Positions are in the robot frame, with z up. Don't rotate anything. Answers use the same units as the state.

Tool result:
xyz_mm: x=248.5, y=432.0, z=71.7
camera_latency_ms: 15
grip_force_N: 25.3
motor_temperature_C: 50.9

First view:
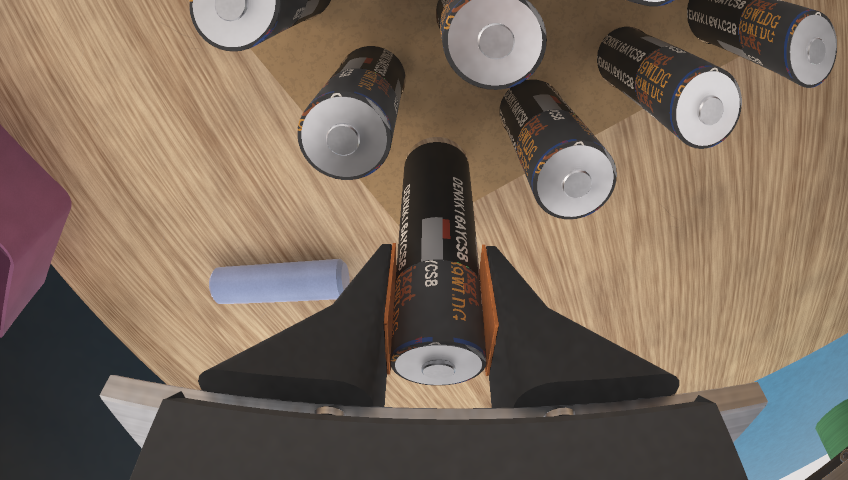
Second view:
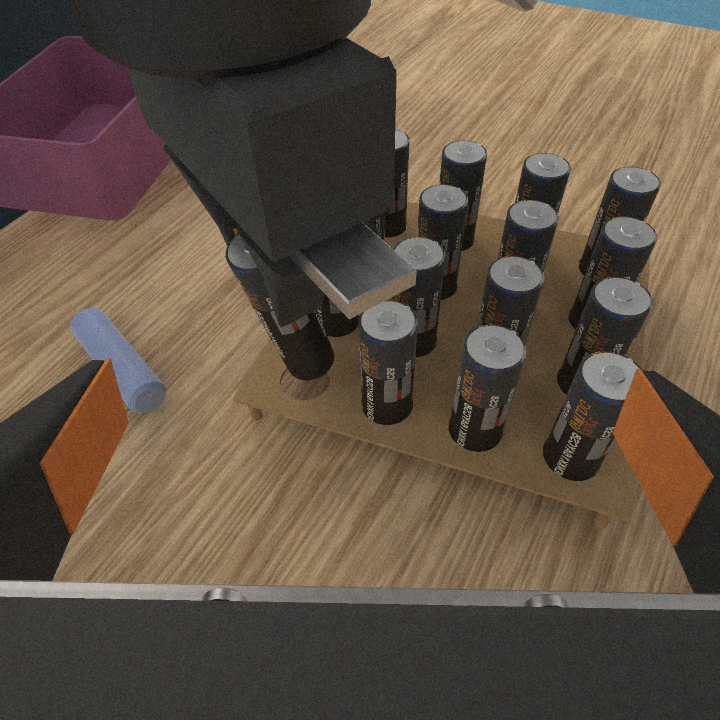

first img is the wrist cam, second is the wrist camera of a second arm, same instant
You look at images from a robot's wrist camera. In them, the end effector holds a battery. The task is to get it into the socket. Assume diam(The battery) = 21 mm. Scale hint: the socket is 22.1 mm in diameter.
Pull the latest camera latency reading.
15 ms
